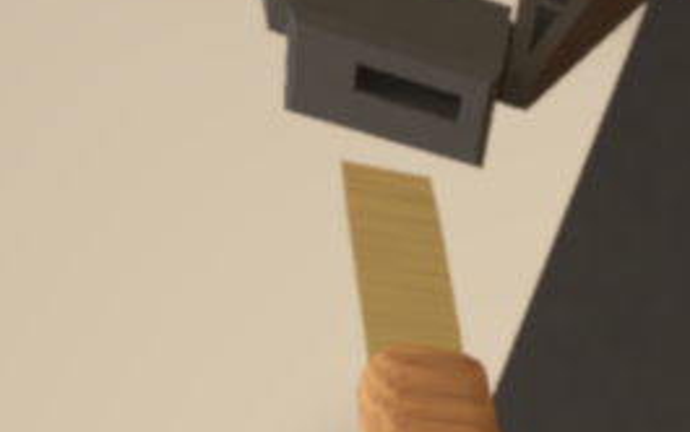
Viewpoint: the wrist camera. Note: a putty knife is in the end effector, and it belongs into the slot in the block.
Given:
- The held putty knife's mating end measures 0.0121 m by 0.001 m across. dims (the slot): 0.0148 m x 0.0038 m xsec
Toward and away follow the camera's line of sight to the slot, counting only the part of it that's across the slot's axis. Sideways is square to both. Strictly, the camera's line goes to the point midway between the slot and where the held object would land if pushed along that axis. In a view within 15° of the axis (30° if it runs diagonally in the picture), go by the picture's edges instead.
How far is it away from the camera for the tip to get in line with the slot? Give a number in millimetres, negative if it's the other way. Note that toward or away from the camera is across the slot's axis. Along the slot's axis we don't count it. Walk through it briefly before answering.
Tip at [386, 170], slot at [409, 93]
Gap along the axis ≈ 23.8 mm
Pushed straight in, it lands at [410, 82]
Its miss has a component of 11.2 px closer to the camera
Scale that way ≈ 6.82 px/mm
Offset = 11.2 / 6.82 = 1.6 mm
Answer: 1.6
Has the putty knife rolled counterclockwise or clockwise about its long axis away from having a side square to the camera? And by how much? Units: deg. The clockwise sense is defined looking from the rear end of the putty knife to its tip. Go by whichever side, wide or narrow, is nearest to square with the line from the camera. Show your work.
Across its tip, its midline runs from [340, 161] to [430, 178]
Square to the camera, that would run from [340, 173] to [431, 166]
So it's rolled about 20° clockwise
Answer: clockwise, 20°
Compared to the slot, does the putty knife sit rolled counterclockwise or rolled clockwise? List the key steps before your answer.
Across its tip, its midline runs from [340, 161] to [430, 178]
Matched to the slot, that would run from [339, 165] to [431, 175]
So it's rolled about 7° clockwise
Answer: clockwise
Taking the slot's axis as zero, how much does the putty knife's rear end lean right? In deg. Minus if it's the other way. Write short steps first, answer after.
Tip at [386, 170]
30 mm back along its center line: [417, 362]
If it were straight, that would be at [348, 308]
The difference has a component of 82.9 px right
At about 8.99 px/mm, that's 82.9 / 8.99 = 9.2 mm
Its rear end leans asin(9.2 / 30) = 18° that way, so its tip points left
Answer: 18
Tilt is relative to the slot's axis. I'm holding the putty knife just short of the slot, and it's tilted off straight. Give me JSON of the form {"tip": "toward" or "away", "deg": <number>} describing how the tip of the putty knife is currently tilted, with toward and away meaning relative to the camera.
{"tip": "toward", "deg": 11}
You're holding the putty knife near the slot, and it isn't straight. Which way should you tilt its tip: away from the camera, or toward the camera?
away
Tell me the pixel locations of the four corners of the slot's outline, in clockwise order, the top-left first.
[357, 64], [462, 97], [458, 122], [355, 90]
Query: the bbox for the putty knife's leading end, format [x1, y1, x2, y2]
[340, 159, 430, 180]
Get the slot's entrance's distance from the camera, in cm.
18.6 cm
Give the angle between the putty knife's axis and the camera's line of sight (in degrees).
45°
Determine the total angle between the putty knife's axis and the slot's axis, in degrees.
21°
